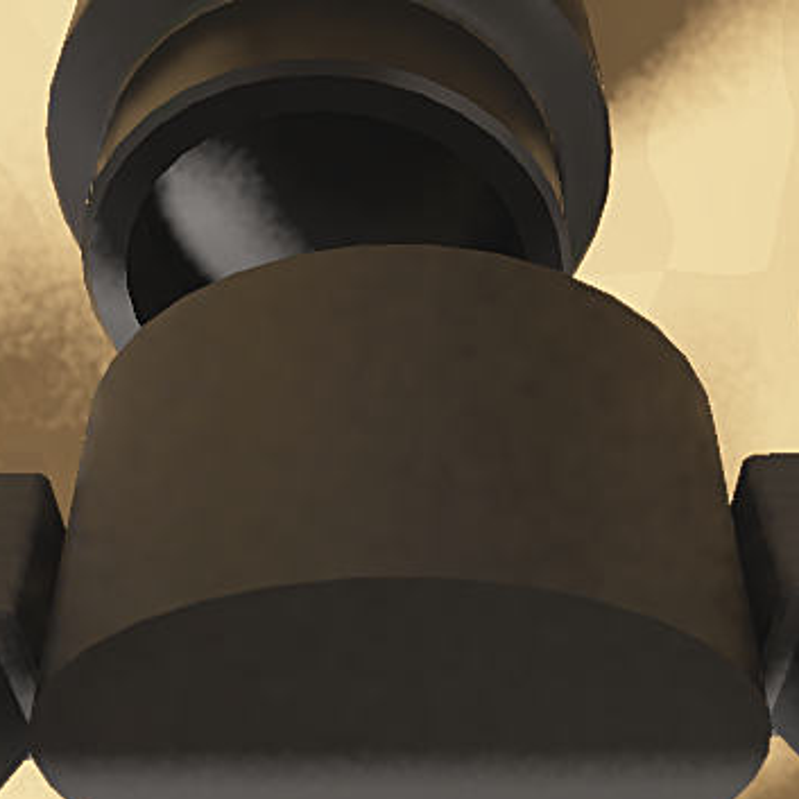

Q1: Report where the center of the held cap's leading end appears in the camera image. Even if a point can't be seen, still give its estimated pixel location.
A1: (402, 478)
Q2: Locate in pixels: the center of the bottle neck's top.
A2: (329, 293)
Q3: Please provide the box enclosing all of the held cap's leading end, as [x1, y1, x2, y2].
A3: [87, 242, 714, 632]
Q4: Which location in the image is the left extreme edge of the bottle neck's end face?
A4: (93, 289)
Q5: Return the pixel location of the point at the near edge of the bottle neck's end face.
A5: (325, 75)
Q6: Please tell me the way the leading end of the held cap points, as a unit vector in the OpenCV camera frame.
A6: [-0.01, -0.83, 0.56]
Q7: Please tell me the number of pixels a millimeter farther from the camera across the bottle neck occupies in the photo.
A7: 7.2
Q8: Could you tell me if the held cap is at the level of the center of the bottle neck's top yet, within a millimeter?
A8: No
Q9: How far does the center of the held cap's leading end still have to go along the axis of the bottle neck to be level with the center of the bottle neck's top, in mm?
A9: 28.4 mm
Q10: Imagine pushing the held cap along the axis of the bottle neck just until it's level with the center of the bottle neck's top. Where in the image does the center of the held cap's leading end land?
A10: (398, 289)
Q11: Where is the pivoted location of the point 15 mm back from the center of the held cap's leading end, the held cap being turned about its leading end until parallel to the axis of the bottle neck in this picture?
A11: (404, 604)
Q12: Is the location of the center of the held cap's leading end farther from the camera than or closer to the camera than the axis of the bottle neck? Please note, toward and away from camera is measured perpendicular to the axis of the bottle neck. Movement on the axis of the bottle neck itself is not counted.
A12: Closer
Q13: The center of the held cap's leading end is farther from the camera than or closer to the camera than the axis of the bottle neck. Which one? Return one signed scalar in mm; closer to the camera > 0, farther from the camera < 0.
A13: 0.7
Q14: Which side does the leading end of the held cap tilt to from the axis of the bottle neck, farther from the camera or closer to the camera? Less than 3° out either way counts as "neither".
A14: Closer
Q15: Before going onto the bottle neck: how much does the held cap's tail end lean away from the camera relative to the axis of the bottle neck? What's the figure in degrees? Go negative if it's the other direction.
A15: 5.4
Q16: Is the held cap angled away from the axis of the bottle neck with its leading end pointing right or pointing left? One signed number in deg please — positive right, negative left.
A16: 0.7
